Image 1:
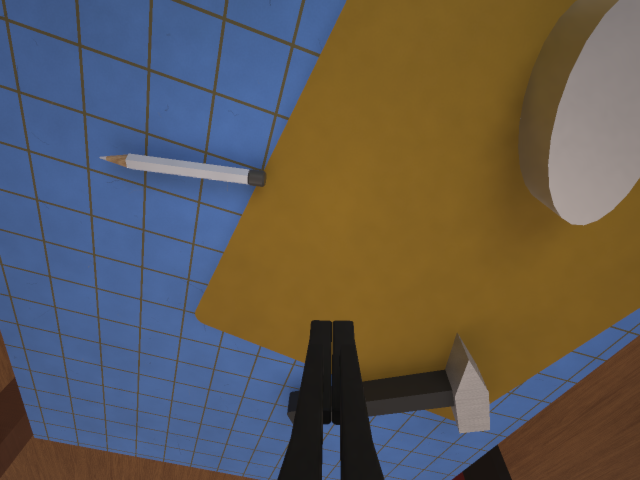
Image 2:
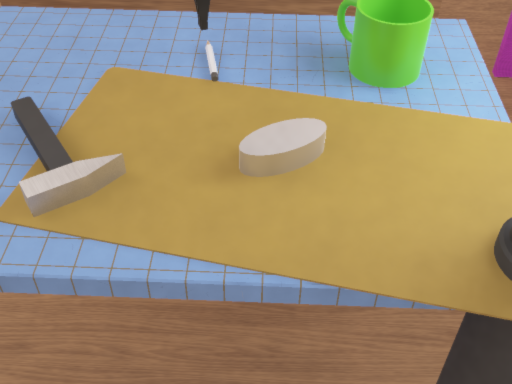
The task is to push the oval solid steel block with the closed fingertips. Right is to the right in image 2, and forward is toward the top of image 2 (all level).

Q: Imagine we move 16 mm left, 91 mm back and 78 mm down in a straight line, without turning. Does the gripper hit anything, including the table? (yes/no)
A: no
